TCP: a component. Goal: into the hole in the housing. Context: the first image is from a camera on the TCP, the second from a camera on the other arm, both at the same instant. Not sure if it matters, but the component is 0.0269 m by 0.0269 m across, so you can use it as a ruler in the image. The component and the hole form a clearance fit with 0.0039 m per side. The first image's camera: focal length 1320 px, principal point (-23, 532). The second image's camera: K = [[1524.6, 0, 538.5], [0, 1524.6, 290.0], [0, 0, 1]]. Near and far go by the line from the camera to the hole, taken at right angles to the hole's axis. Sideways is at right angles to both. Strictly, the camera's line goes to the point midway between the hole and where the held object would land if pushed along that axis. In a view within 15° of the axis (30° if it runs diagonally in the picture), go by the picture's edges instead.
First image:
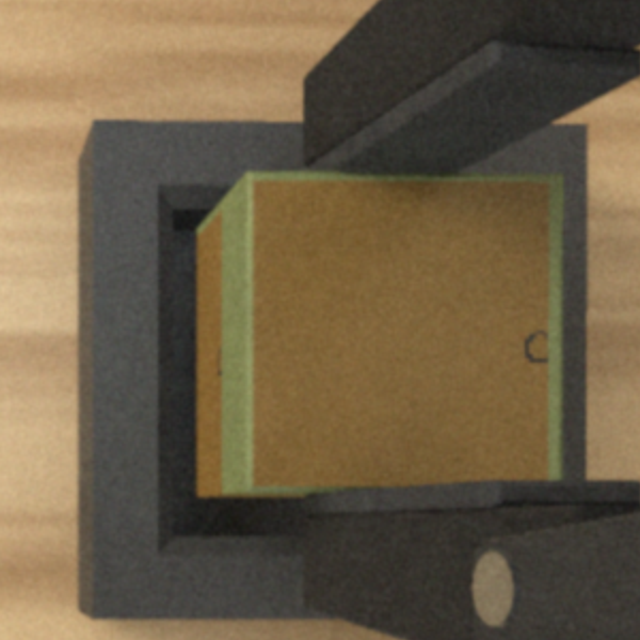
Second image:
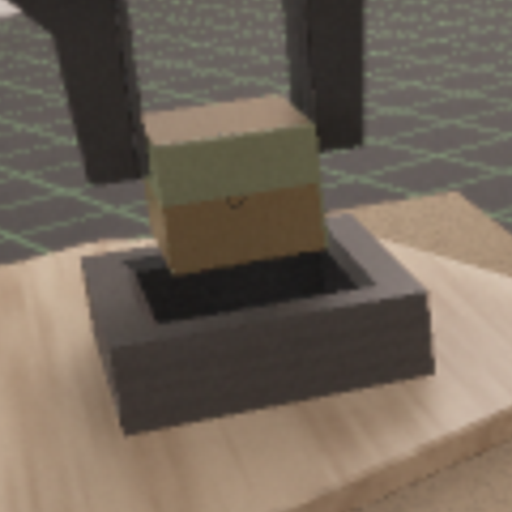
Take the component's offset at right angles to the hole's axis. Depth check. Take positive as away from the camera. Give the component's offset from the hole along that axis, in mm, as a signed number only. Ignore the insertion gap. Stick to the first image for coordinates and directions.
-3

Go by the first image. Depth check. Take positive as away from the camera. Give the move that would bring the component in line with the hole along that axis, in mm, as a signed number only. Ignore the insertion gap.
+3

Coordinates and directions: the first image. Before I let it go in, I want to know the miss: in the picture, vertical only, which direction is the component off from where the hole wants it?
Up

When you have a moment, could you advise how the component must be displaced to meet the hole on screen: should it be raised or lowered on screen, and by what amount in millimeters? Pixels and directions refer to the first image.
Lowered, 1 mm
